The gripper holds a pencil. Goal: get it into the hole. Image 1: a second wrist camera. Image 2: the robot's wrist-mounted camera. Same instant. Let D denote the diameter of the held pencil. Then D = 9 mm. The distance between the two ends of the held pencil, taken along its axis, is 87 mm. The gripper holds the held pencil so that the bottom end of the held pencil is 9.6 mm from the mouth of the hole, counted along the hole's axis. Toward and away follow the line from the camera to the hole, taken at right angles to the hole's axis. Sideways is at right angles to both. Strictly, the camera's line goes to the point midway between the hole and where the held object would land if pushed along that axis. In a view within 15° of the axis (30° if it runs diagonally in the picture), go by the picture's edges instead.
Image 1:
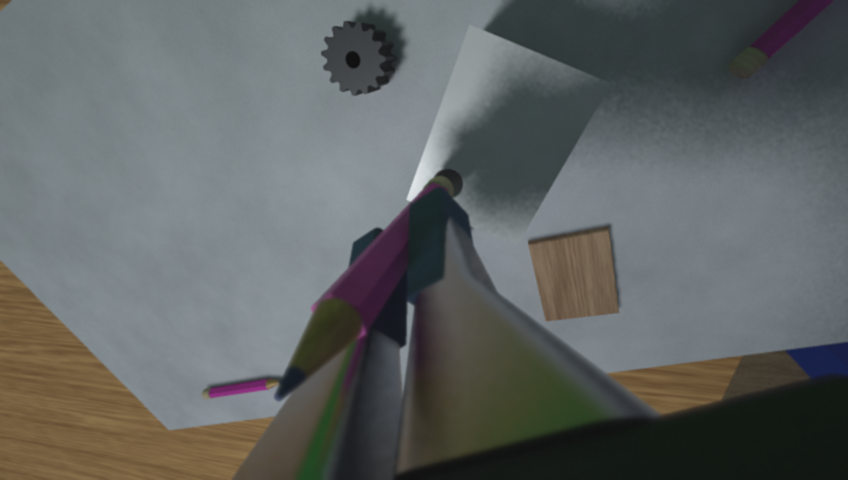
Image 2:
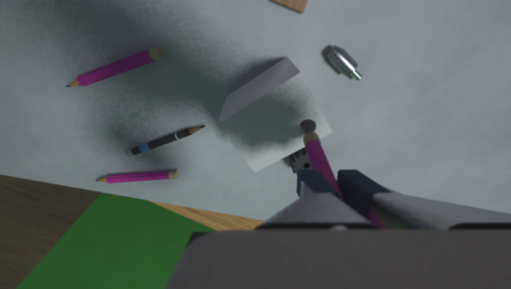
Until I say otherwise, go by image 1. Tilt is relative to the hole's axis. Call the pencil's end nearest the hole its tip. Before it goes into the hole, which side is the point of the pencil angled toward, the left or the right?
It's angled toward the right.

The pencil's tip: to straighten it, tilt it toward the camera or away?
Toward, by 3°.

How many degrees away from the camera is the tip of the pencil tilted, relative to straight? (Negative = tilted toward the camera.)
3°

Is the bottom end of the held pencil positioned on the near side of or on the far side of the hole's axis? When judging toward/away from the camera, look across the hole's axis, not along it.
Near side

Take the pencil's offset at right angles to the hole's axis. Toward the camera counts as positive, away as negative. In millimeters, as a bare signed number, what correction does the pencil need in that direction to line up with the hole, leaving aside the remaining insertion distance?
-1.1

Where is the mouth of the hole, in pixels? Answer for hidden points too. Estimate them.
(447, 184)

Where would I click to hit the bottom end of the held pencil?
(440, 188)

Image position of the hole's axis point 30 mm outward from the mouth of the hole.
(433, 219)

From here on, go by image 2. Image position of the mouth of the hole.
(307, 127)

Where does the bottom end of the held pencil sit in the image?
(310, 137)

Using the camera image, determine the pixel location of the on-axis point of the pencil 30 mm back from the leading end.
(323, 172)

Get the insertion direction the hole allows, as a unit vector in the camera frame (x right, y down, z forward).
[0.00, -0.50, 0.87]

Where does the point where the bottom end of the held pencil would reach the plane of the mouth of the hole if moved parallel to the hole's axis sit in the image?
(307, 130)

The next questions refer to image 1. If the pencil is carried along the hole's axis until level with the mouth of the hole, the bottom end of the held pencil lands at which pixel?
(444, 179)

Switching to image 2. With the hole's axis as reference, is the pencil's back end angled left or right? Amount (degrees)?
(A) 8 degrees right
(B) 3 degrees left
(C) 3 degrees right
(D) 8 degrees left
B

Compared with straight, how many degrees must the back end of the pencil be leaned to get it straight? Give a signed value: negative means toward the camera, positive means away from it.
-5°

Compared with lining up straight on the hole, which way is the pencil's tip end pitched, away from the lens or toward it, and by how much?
Toward the lens, 5°
